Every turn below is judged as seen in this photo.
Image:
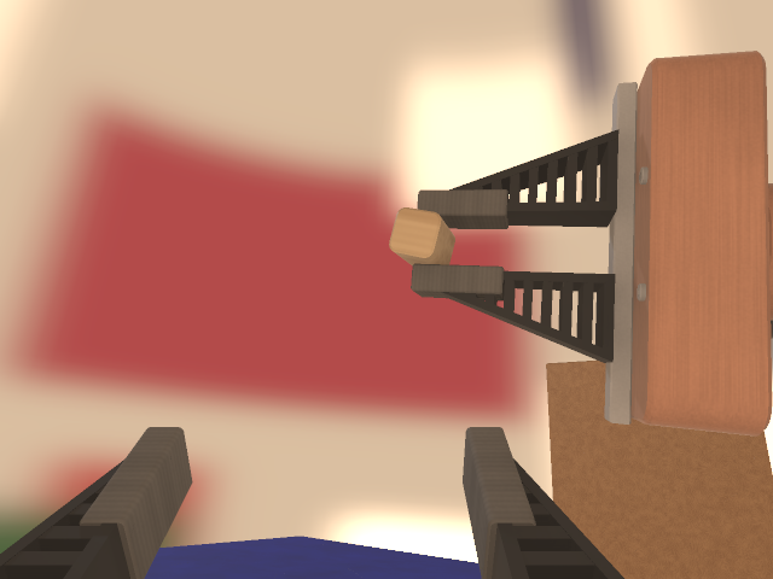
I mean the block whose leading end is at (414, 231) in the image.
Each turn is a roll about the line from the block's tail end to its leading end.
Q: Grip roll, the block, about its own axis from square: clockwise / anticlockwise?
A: clockwise
